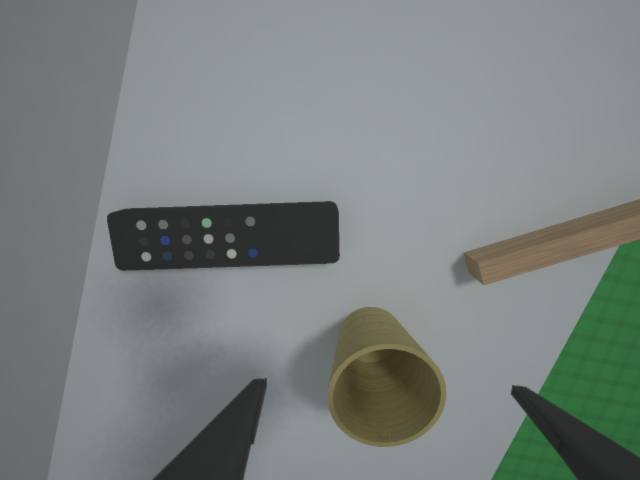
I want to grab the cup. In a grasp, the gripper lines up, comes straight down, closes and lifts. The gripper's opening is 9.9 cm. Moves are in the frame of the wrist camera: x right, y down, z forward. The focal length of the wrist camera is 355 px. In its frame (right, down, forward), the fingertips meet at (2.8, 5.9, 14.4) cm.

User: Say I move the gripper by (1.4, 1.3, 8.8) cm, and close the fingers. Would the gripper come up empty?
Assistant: Yes

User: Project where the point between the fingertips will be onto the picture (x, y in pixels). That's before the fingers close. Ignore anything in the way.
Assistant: (385, 350)

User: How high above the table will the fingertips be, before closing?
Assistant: 6.6 cm

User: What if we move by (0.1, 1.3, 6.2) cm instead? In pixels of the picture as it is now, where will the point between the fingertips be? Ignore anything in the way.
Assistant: (370, 364)

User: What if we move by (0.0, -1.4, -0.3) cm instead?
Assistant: (391, 354)

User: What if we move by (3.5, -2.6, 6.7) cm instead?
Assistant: (426, 296)

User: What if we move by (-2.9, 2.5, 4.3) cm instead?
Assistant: (317, 400)
